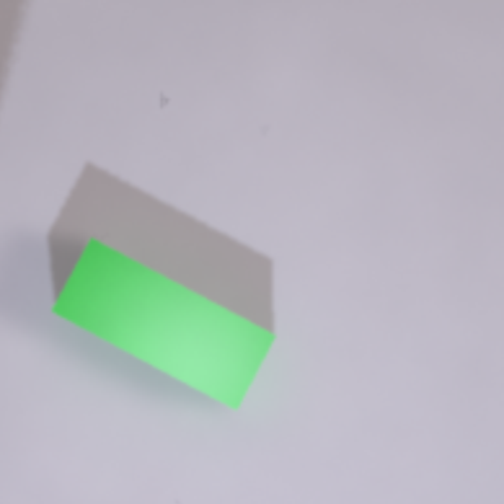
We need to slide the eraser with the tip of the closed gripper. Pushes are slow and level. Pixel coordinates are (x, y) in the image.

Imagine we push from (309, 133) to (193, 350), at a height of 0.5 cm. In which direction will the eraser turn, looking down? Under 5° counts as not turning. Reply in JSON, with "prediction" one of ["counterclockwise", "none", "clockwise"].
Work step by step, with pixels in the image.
In the image, it goes mostly down.
The center of mass is at (164, 324).
The push's line passes right of the center of mass.
Pushing down, right of the center of mass, turns it clockwise.
Answer: {"prediction": "clockwise"}
